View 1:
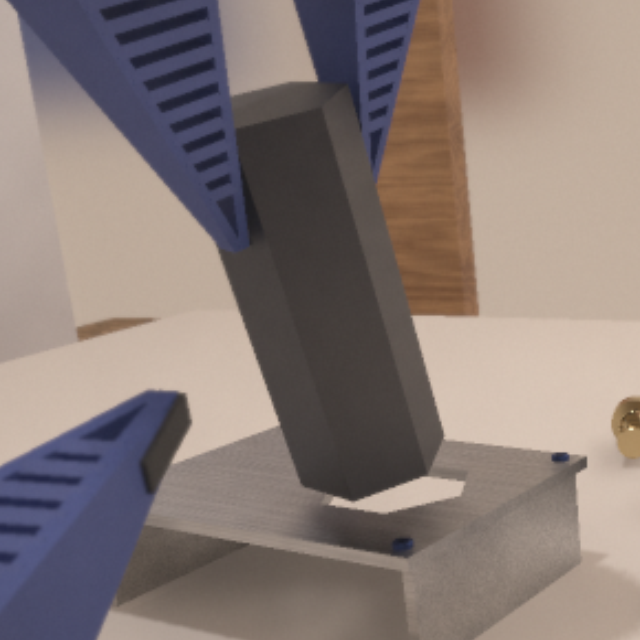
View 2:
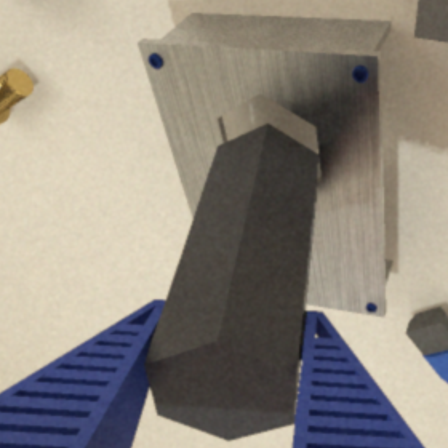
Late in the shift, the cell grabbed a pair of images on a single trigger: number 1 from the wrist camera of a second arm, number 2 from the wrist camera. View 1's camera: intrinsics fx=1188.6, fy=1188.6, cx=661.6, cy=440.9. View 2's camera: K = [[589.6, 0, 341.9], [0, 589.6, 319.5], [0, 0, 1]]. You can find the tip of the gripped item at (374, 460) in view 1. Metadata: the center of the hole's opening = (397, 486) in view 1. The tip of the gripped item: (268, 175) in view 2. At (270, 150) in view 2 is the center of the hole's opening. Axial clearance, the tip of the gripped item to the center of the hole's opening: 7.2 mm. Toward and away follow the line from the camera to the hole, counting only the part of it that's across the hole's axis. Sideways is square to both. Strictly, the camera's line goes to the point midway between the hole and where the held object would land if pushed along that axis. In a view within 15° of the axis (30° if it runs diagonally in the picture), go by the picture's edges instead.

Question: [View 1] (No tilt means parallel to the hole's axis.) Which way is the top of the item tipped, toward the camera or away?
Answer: toward
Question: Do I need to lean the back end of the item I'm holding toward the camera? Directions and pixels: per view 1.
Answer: No.
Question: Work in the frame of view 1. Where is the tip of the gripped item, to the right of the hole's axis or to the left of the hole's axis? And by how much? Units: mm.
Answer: 5.1 mm left
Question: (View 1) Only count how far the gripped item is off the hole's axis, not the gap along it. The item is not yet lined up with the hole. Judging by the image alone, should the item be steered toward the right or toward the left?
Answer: Toward the right
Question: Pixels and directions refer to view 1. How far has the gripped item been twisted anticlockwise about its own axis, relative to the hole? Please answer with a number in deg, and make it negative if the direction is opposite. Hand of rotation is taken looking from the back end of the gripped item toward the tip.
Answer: -8.2
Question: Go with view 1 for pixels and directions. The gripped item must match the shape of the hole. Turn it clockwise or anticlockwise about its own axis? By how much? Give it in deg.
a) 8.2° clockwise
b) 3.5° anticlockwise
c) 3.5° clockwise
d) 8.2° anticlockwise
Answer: d
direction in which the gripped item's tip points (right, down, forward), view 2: [0.03, -0.72, 0.69]
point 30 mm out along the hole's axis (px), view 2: (236, 199)
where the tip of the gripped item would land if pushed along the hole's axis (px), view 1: (377, 485)
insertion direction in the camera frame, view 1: [0.04, 0.96, 0.29]
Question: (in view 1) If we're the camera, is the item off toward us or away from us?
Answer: away from us
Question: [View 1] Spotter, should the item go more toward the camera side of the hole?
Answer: Yes
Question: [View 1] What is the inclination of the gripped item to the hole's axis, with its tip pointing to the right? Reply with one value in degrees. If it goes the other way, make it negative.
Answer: 9.1
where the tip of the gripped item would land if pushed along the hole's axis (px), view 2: (276, 164)
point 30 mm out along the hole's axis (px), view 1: (385, 378)
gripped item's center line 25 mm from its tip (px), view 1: (349, 379)
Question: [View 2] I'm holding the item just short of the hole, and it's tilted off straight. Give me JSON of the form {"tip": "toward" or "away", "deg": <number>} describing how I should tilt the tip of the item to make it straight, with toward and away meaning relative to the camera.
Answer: {"tip": "toward", "deg": 10.0}
